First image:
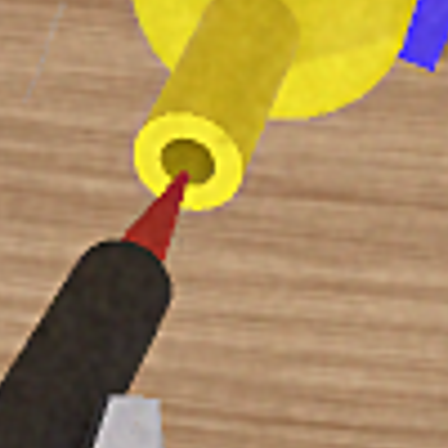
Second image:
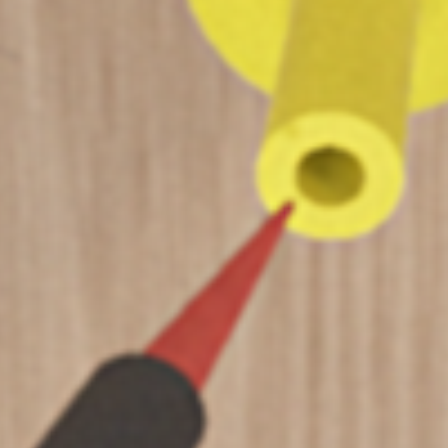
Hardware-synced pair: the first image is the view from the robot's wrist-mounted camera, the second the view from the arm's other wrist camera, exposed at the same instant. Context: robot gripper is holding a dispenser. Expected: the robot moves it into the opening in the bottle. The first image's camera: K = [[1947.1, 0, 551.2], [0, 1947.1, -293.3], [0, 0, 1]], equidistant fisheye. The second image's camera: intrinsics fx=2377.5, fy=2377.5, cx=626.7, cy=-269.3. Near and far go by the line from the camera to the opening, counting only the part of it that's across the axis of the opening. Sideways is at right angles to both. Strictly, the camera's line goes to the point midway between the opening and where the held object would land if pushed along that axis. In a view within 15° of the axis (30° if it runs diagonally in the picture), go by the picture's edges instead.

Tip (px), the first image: (184, 176)
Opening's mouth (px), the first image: (187, 162)
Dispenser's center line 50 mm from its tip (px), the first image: (77, 366)
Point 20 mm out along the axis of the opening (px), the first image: (140, 262)
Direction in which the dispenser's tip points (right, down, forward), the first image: [0.00, -0.09, 1.00]
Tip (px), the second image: (290, 204)
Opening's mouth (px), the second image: (330, 176)
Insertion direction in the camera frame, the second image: [-0.04, -0.36, 0.93]
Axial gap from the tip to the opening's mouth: 7.1 mm
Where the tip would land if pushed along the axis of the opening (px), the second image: (297, 160)
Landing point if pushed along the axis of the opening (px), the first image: (199, 142)
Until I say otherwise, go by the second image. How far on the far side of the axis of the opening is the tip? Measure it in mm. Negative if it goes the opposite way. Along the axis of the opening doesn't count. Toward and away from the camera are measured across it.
-1.2
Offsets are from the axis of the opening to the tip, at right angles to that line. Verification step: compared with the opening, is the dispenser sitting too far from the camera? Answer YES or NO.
NO
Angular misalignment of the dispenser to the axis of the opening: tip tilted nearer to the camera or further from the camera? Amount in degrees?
Further, 2.5°
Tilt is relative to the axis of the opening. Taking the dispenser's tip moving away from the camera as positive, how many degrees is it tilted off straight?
2.5°
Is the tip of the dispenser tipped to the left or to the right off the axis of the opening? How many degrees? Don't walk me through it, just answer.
Right, 13.7°
